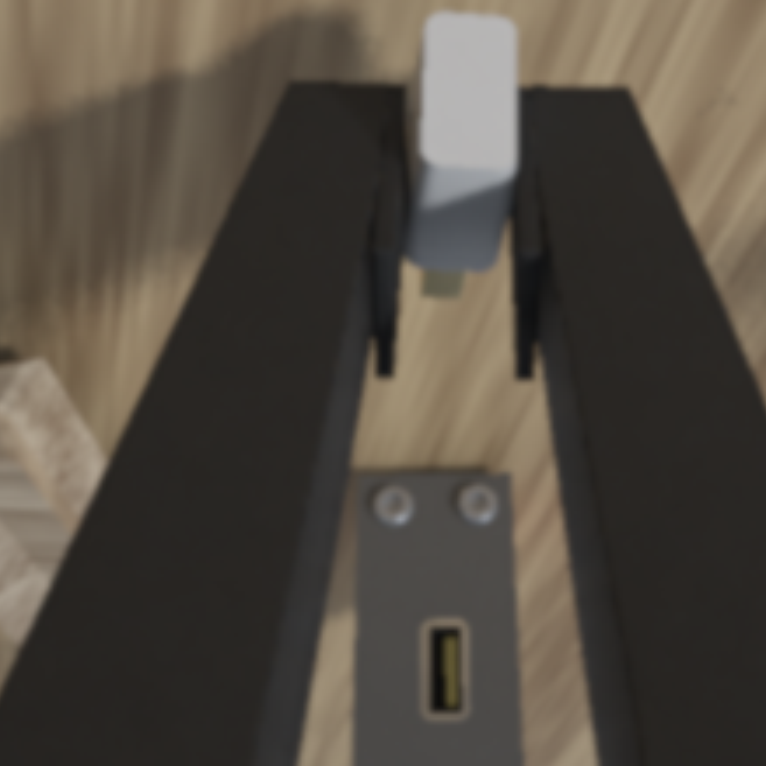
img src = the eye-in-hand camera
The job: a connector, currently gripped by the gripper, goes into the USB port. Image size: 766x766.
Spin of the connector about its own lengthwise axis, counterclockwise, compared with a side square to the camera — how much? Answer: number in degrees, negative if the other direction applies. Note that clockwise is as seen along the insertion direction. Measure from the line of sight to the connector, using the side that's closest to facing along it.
7
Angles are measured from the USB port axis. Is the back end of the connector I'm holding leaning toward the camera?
Yes.
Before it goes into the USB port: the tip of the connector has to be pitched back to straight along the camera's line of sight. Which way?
Toward the lens
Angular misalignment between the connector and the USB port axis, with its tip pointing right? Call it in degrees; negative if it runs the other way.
-5
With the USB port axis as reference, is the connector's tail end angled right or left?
Right
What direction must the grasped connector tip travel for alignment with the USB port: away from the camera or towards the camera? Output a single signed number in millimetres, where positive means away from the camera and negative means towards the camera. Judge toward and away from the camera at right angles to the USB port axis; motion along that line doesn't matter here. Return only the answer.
-14.9
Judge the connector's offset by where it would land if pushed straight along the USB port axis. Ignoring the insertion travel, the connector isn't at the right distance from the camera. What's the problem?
It's too far from the camera.
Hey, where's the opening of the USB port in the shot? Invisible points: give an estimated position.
(445, 669)
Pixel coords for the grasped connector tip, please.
(441, 248)
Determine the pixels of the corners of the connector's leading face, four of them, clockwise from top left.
(422, 198), (463, 201), (462, 300), (418, 298)
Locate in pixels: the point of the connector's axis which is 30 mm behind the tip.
(469, 89)
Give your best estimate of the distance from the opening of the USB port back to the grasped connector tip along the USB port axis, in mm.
86.3 mm
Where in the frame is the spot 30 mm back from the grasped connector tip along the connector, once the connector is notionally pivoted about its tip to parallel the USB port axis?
(442, 66)
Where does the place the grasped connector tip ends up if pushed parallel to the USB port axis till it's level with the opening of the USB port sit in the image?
(440, 568)
